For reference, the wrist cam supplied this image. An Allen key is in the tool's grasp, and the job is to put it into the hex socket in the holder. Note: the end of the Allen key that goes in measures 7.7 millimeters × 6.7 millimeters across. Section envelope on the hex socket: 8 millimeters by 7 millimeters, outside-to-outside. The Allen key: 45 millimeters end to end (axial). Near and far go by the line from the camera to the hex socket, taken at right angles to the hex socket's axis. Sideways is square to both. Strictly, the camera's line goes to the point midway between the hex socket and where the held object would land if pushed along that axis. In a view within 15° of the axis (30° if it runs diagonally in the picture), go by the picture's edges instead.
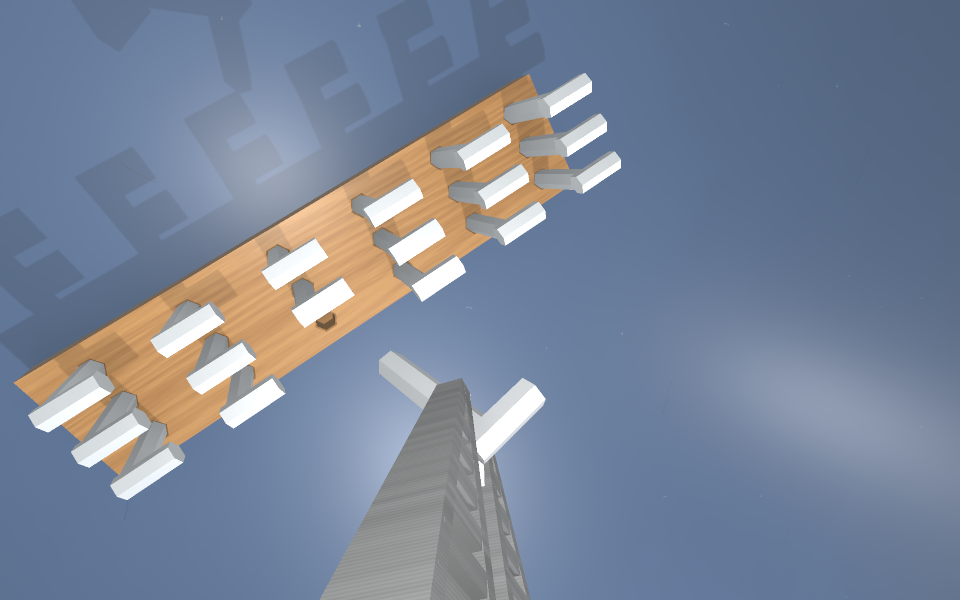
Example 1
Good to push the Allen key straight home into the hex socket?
Not yet. Swing the Allen key's back end 13.2° left and 10.7° closer to the camera, pivoting on its tip. Move the Allen key 11.7 mm left and 1.5 mm farther from the camera. Then slide it straight in.
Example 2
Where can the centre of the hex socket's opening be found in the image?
(325, 320)
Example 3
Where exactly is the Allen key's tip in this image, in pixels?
(389, 363)
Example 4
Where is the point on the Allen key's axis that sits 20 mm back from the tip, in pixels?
(430, 394)
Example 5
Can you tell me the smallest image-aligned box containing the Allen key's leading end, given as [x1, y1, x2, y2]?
[379, 352, 399, 374]
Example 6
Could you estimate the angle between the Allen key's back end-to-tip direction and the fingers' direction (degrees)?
38.8
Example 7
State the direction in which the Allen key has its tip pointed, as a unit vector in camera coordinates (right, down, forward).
[-0.61, -0.29, 0.73]
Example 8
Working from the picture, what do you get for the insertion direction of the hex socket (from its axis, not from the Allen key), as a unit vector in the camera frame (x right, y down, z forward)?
[-0.37, -0.24, 0.89]
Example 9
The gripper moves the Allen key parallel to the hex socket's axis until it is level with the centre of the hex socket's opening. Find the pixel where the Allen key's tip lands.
(352, 303)
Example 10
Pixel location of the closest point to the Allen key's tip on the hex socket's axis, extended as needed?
(350, 388)
